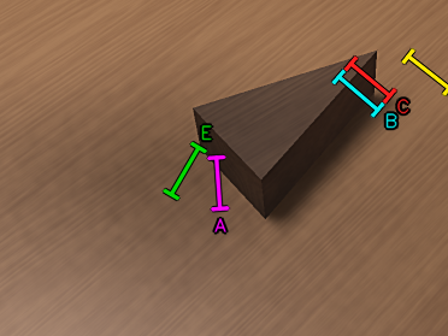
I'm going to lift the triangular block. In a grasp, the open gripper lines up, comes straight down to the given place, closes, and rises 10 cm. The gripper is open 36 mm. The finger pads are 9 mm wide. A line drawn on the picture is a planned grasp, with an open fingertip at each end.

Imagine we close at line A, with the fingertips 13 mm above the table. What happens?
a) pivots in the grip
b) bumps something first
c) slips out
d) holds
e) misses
b
